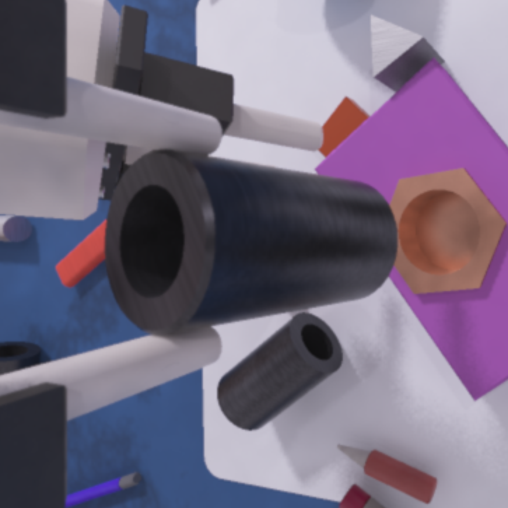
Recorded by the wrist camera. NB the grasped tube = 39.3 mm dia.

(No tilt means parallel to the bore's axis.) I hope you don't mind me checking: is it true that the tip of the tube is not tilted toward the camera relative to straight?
No
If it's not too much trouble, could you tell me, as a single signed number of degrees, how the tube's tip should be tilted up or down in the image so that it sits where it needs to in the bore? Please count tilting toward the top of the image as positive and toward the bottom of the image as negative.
+3°
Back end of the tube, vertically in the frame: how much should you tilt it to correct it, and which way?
3°, down
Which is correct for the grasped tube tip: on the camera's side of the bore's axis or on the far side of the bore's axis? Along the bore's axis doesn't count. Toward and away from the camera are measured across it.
far side
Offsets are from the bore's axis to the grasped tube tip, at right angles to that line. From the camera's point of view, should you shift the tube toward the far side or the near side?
The near side
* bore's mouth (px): [438, 232]
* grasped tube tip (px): [348, 240]
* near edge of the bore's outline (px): [479, 228]
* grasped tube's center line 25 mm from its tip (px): [290, 240]
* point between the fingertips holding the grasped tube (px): [206, 239]
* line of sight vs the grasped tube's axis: 40 deg
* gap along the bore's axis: 80.9 mm
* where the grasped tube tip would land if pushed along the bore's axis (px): [427, 233]
